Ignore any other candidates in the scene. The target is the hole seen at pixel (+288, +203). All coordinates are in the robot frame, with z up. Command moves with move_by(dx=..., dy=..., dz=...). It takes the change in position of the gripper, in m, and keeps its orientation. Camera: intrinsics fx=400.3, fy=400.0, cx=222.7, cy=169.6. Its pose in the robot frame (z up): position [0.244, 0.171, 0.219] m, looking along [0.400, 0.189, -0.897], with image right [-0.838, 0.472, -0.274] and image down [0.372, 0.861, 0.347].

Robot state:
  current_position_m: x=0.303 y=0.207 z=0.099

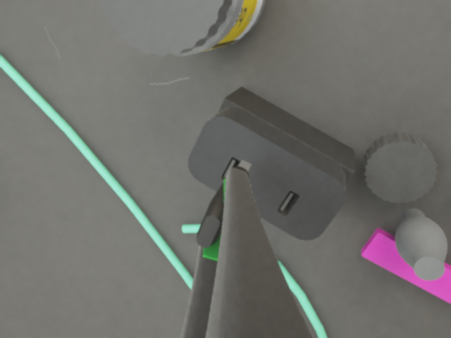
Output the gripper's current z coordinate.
0.099
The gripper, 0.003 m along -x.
move_by(dx=-0.003, dy=0.000, dz=0.000)
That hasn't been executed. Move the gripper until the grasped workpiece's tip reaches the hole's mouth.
move_by(dx=-0.006, dy=0.025, dz=-0.017)
